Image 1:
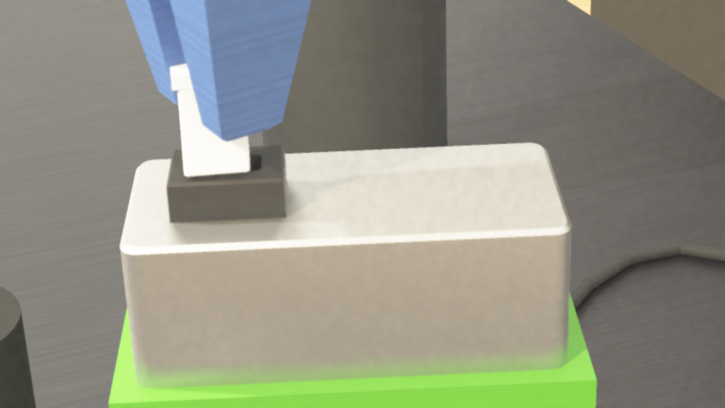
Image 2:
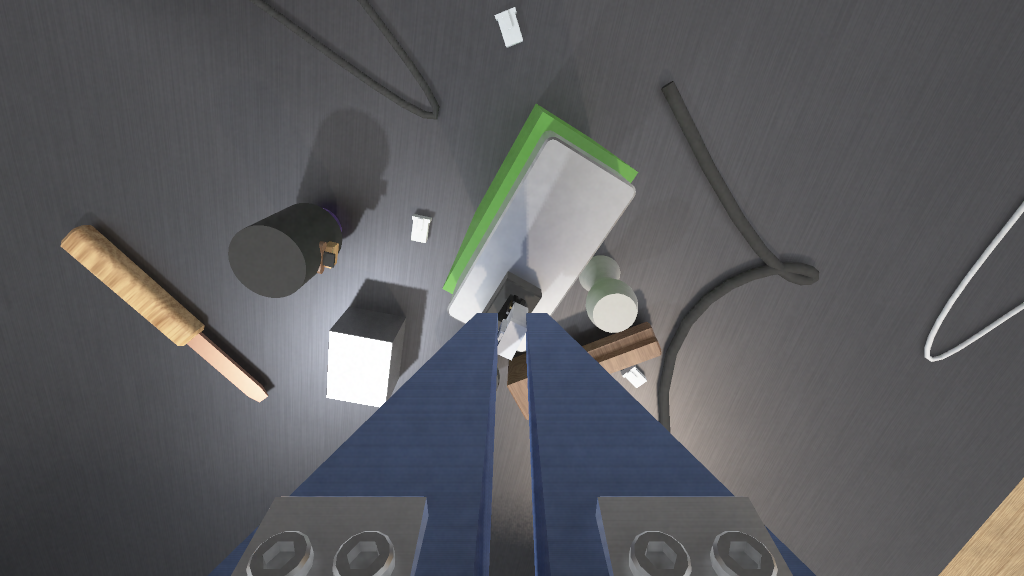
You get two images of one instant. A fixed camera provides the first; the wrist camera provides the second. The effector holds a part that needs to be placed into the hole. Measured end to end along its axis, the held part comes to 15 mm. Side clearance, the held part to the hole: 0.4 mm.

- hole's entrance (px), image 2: [510, 310]

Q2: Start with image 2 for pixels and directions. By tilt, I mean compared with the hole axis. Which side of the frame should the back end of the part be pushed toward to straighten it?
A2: Right

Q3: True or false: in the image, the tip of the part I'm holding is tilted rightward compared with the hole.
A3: True
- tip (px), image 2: [515, 317]
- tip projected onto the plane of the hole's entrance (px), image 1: [217, 171]
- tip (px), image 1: [217, 169]
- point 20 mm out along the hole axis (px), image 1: [215, 29]

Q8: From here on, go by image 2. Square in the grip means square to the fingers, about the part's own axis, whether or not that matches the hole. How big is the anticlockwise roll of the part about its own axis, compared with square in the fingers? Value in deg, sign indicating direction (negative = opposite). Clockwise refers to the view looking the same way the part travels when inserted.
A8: -24

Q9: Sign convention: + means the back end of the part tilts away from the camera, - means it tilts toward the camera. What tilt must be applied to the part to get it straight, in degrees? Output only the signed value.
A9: +2

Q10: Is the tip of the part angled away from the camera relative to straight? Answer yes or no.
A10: yes
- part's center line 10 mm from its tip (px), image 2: [512, 332]
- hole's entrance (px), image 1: [226, 163]

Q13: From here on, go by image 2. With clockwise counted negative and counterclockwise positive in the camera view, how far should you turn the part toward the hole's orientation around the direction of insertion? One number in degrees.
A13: -6°

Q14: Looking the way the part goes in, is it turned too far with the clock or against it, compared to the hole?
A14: Against it

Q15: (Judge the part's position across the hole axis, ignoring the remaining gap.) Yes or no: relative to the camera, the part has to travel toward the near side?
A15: Yes
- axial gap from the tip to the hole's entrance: 0 mm
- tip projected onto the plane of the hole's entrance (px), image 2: [515, 316]
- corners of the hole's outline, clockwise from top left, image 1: [192, 157], [261, 154], [261, 170], [190, 173]

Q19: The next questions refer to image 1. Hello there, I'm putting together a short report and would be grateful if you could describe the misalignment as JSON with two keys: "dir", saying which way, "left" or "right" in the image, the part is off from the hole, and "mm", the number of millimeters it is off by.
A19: {"dir": "left", "mm": 1}

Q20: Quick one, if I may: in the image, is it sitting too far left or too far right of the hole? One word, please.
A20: left
